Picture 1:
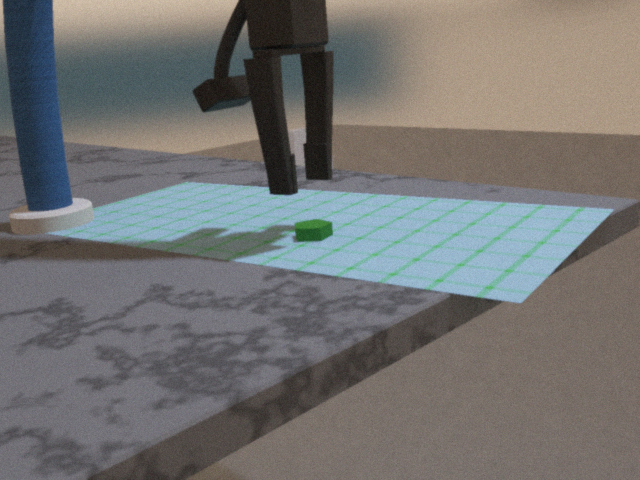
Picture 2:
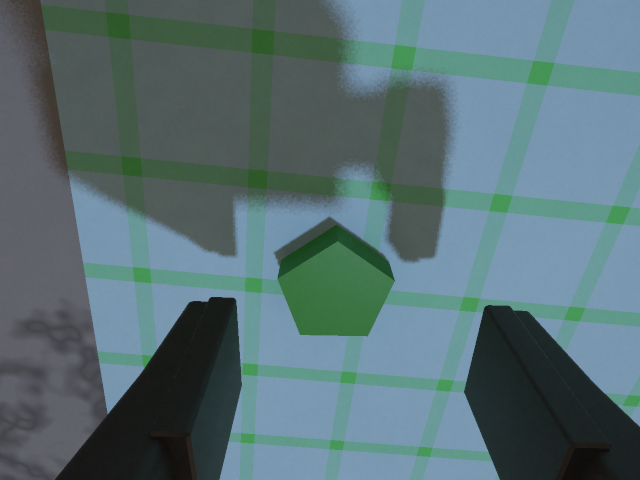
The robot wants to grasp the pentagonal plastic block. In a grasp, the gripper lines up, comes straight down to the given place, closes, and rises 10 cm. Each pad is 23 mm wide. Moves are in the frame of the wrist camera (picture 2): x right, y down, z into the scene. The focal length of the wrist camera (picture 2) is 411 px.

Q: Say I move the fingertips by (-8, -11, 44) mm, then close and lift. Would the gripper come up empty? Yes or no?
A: No

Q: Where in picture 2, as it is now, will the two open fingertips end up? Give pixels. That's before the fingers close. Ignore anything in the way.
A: (242, 278) and (401, 283)

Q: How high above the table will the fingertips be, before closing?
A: 4 mm

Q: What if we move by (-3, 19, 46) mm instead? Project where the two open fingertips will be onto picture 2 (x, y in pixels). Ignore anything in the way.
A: (258, 364) and (415, 368)

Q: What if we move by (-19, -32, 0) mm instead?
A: (156, 203) and (389, 210)

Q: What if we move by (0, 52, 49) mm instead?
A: (266, 456) and (421, 460)
